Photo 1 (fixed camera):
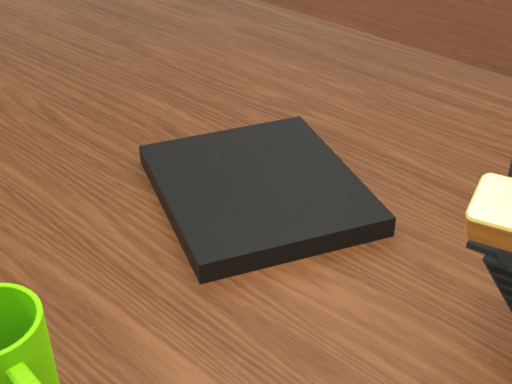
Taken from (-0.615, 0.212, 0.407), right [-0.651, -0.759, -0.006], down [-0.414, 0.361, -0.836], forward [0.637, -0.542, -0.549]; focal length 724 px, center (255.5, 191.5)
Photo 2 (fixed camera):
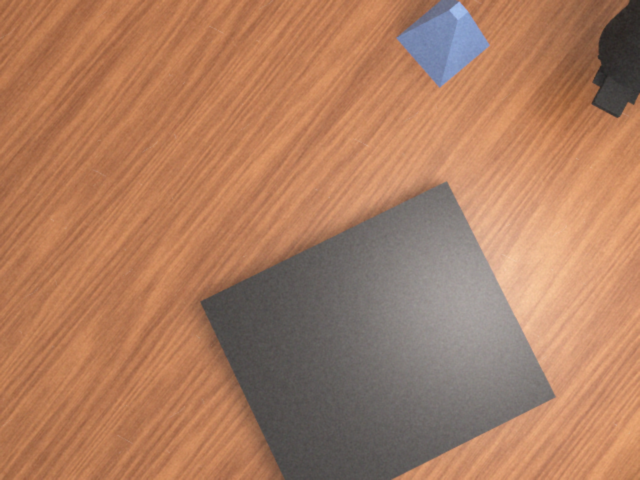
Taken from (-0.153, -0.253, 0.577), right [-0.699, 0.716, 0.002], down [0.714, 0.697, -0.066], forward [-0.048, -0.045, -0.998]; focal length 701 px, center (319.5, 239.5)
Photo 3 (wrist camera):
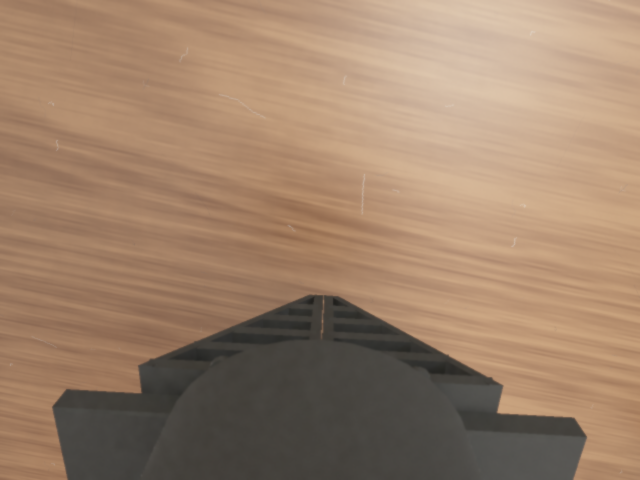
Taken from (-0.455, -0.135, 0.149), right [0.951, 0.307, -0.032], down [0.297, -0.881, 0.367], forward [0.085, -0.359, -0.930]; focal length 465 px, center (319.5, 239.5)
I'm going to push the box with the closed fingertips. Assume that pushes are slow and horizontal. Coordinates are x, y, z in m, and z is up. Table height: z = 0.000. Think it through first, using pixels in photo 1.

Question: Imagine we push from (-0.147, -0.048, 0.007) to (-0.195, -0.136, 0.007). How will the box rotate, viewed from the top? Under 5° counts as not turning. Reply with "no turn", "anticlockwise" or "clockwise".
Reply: Center of mass: (257, 187)
Path: (141, 244) to (249, 230)
Looking along the push, its line passes 0.063 m right of the center of mass.
Pushing on the right turns it counterclockwise.
Answer: anticlockwise
